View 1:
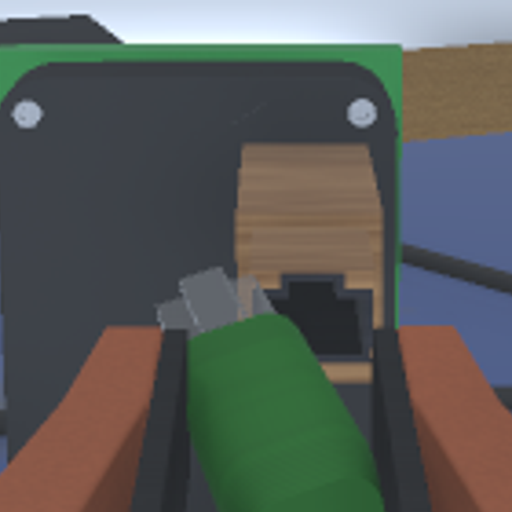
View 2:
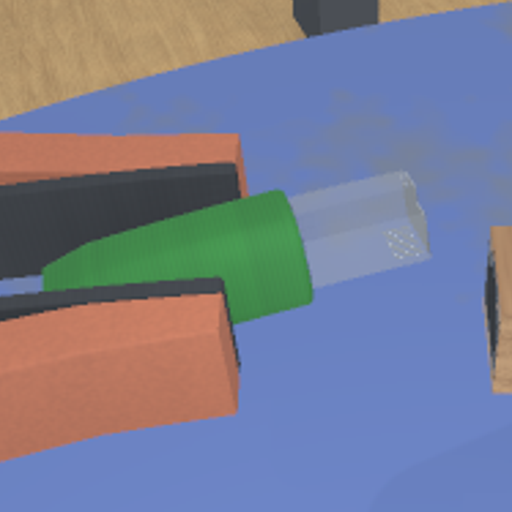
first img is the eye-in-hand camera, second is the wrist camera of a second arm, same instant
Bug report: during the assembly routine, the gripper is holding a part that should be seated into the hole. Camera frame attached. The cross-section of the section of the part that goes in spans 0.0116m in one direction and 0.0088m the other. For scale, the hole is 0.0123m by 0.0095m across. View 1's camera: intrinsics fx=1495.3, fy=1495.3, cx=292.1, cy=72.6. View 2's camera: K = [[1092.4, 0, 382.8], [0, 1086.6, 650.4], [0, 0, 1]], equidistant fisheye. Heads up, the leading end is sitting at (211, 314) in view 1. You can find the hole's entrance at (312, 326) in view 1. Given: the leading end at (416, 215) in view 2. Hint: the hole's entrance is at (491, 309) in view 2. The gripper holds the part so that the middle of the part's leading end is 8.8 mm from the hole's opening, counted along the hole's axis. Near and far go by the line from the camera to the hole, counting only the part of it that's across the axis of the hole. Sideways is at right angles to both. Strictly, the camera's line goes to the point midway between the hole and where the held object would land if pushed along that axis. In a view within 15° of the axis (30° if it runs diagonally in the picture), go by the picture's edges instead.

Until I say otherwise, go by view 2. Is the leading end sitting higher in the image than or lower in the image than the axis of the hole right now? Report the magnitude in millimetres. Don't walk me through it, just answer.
12 mm higher
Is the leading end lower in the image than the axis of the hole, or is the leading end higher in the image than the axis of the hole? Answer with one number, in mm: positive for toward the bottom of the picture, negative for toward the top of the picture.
-12
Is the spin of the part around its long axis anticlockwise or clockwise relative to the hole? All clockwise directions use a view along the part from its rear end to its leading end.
Anticlockwise
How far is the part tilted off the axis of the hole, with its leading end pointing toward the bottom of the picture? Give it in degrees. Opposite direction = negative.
-13
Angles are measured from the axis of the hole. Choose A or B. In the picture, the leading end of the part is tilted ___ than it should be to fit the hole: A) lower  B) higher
B
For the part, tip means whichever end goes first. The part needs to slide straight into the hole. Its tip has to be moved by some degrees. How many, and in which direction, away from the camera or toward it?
8 degrees, toward the camera.
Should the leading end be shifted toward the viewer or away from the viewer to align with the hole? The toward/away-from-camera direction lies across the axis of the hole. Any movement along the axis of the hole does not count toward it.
Toward
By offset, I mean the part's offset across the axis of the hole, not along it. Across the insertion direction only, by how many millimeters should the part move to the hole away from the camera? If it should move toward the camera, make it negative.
-5 mm
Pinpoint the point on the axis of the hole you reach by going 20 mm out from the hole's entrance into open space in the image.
(325, 312)
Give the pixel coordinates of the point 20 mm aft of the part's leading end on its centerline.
(258, 255)
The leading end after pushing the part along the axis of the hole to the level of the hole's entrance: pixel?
(486, 215)
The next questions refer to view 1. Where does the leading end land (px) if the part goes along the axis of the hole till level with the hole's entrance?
(214, 287)
